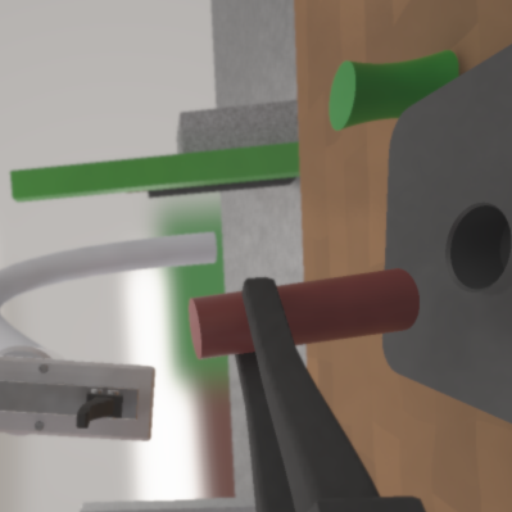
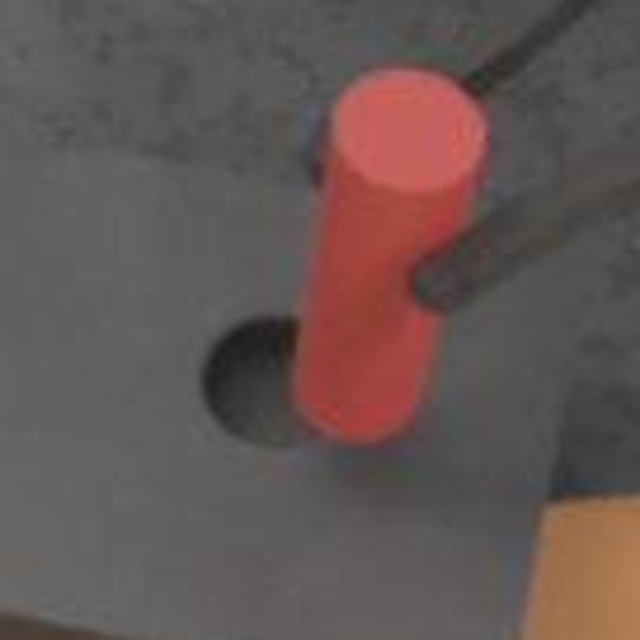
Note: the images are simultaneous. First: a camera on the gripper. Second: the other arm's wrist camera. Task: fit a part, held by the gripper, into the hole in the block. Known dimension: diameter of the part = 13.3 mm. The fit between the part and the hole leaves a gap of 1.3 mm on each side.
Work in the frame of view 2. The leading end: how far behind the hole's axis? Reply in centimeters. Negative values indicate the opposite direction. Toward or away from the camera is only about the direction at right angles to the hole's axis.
-0.66
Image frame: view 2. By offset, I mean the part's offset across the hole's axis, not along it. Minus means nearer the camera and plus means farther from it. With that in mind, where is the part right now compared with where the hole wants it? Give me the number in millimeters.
-6.6 mm
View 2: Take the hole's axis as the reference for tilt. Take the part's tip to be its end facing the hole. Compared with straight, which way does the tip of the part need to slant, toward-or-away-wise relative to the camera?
Away from the camera
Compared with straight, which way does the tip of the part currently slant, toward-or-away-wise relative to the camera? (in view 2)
Toward the camera
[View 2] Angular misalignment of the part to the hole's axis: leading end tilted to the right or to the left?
left
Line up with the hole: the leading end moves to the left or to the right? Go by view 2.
left
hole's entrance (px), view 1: [475, 248]
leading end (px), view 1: [398, 299]
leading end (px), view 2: [355, 384]
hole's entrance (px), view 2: [276, 376]
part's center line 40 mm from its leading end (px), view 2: [404, 152]
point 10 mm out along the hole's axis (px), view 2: [275, 332]
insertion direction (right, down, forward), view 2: [-0.02, 0.52, 0.85]
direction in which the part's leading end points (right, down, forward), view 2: [-0.10, 0.56, 0.82]
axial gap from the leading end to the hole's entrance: 1.13 cm
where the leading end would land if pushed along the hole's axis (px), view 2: [352, 432]
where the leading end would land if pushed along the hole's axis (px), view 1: [454, 295]
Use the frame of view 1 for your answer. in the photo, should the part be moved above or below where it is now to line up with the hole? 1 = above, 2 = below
1
